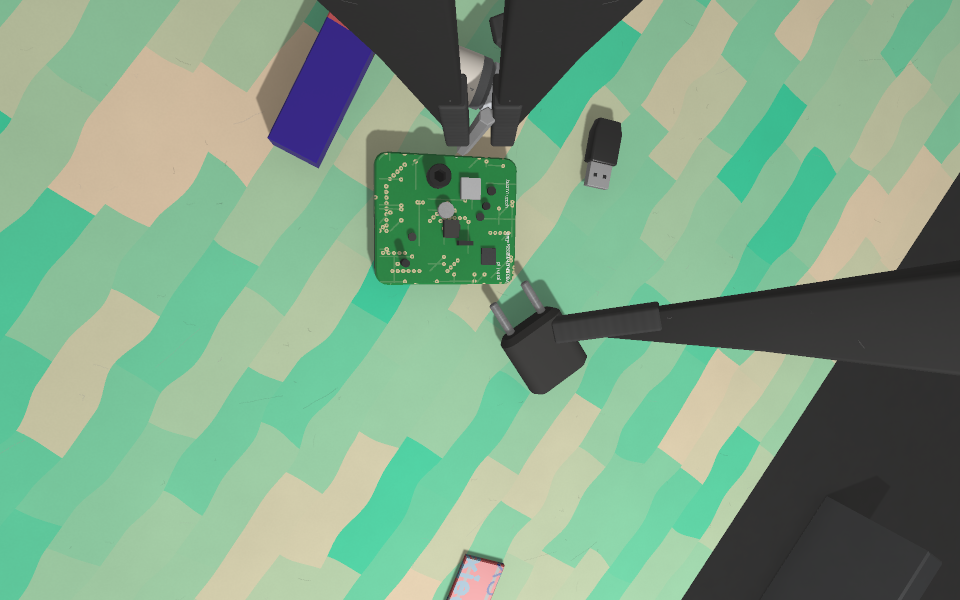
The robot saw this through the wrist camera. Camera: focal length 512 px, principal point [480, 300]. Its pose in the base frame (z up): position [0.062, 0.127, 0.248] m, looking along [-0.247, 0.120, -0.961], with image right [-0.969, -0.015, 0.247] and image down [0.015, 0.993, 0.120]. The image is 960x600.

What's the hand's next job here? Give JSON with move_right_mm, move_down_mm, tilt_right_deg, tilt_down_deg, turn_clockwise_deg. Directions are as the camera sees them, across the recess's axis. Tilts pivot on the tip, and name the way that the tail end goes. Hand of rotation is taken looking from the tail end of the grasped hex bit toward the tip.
{"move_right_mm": -4.2, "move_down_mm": 7.1, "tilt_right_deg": 6, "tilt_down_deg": -1, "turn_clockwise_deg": 0}
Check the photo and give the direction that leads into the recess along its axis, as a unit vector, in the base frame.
[0.00, 0.00, -1.00]
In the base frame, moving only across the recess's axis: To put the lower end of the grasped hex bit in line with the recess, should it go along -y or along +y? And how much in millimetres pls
+y, 7.1 mm
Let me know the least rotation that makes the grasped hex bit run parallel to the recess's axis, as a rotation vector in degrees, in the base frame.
[1, -6, 0]
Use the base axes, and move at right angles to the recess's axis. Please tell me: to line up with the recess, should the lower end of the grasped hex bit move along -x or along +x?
+x
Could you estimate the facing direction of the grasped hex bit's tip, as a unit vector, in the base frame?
[-0.11, -0.02, -0.99]
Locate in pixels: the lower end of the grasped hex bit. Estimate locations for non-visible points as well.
[462, 149]
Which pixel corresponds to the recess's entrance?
[440, 175]
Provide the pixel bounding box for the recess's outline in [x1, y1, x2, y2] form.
[434, 169, 445, 181]
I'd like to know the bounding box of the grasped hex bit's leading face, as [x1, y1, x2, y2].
[456, 143, 467, 155]
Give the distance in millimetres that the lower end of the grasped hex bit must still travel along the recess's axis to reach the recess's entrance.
Can't tell exactly from nearly end-on: probably 17 to 42 mm. A side view would help.
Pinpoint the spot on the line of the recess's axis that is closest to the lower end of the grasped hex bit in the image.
[452, 167]
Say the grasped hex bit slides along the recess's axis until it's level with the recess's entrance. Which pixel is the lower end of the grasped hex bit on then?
[449, 159]
